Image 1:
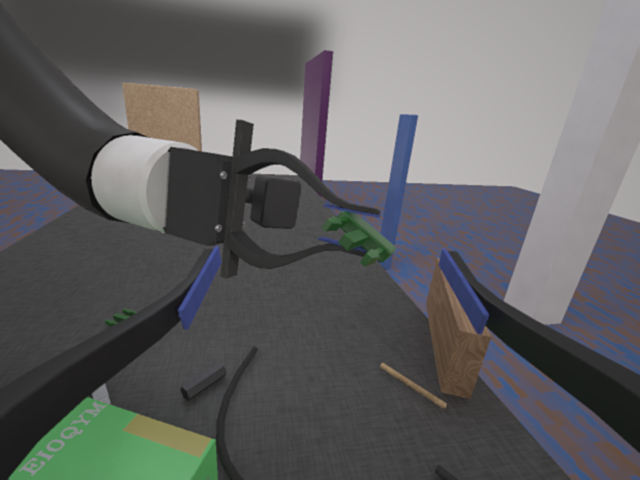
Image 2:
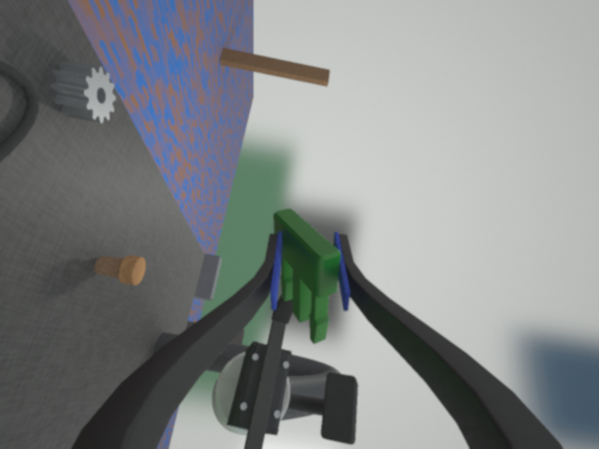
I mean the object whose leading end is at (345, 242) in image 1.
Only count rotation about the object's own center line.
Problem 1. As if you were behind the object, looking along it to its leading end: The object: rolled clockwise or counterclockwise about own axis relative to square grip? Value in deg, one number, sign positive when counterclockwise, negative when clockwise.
28

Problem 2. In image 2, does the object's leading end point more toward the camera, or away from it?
Away

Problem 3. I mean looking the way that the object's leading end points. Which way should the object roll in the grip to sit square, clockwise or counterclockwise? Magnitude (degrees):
Clockwise, 28 degrees
